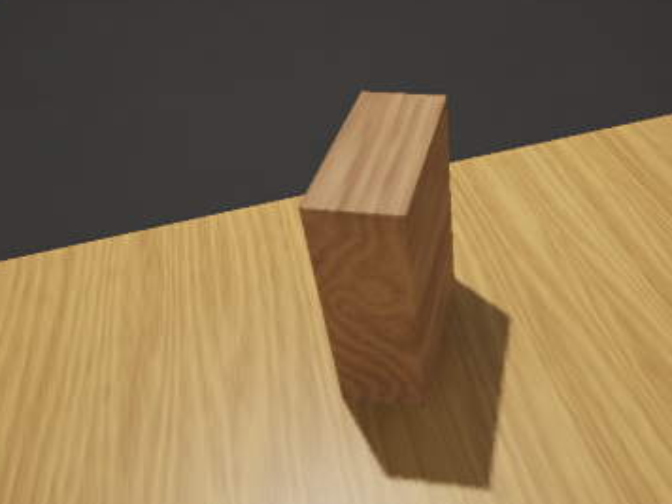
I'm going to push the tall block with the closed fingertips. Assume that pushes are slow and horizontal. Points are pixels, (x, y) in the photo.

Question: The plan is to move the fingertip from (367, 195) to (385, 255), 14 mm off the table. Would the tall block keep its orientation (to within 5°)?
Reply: Yes.
